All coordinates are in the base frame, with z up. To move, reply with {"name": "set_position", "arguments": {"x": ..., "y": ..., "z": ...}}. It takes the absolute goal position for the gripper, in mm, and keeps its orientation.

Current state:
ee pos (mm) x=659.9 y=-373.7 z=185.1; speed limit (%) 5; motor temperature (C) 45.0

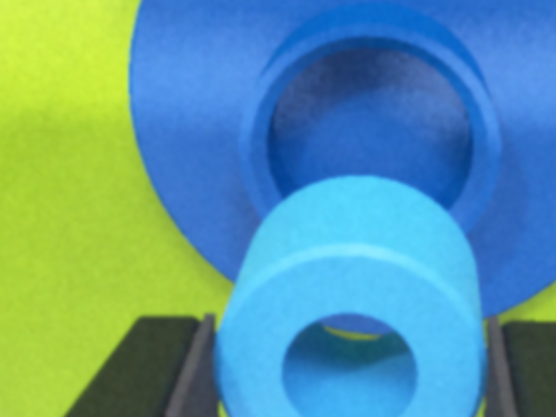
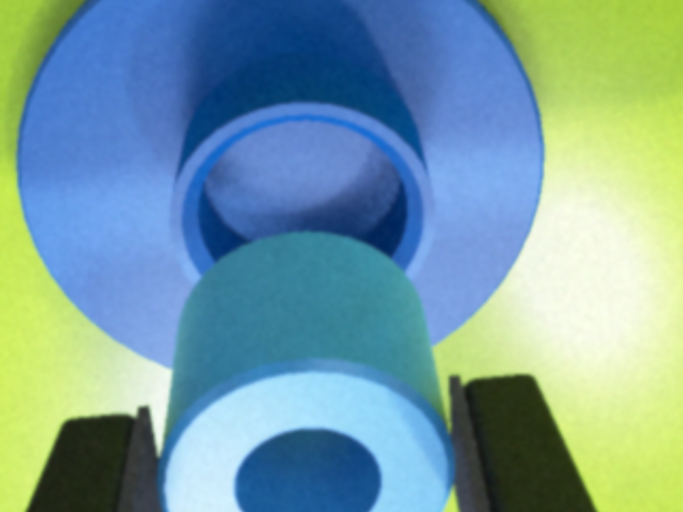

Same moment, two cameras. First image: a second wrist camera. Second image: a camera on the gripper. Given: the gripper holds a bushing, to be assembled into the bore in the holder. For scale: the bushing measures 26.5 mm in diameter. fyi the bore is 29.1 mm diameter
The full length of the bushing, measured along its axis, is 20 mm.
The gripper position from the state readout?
x=659.9 y=-373.7 z=185.1
